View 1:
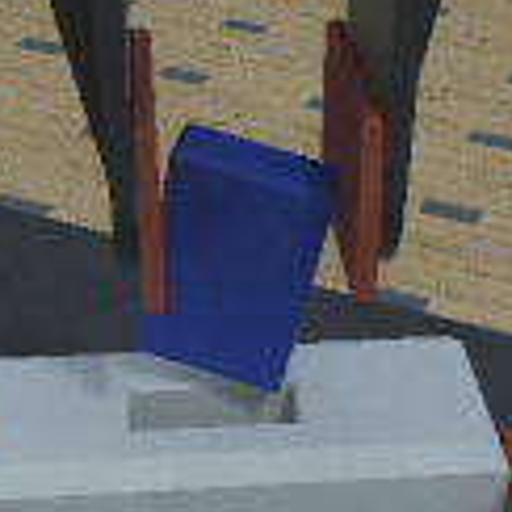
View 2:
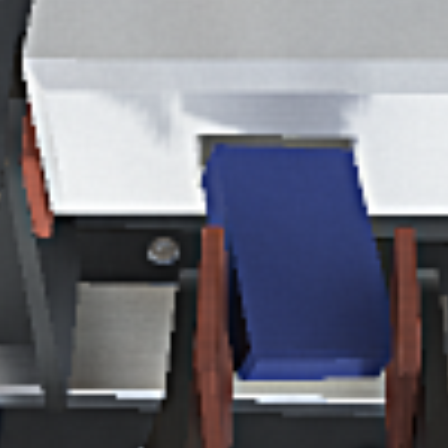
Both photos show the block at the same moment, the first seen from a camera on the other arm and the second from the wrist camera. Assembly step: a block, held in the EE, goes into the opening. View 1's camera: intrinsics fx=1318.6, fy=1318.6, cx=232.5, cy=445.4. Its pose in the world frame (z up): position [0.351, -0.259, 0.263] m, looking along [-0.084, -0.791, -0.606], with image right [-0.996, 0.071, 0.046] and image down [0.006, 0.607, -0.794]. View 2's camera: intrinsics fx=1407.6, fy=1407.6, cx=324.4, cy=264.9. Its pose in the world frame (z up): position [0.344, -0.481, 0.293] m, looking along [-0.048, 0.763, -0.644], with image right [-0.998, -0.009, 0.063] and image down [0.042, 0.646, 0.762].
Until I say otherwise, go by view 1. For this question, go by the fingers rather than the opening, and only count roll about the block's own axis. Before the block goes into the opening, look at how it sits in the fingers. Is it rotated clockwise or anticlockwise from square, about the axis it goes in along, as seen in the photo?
It's rotated clockwise from square.
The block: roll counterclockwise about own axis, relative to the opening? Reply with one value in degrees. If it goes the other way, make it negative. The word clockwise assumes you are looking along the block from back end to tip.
-17
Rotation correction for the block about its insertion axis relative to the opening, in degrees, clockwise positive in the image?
-17
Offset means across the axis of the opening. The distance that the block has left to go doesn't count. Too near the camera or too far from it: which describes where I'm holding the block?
Too far from it.
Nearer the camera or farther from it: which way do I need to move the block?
Nearer the camera.
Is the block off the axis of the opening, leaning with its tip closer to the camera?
No
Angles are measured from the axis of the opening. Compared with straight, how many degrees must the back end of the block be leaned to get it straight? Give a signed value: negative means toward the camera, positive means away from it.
+10°
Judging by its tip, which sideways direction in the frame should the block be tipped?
Right
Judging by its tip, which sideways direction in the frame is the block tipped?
Left
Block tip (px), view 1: (212, 358)
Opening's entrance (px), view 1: (213, 403)
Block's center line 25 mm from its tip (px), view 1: (259, 160)
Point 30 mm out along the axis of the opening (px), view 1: (205, 131)
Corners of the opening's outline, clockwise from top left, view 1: (131, 388), (290, 379), (297, 419), (132, 428)
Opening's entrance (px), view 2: (275, 162)
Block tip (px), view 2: (276, 158)
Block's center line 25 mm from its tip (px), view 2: (318, 366)
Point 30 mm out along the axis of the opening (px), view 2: (269, 384)
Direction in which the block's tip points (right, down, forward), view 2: [-0.18, -0.85, 0.49]
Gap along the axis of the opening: 3.1 mm
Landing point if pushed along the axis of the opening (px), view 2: (276, 137)
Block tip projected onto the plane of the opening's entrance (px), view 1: (213, 383)
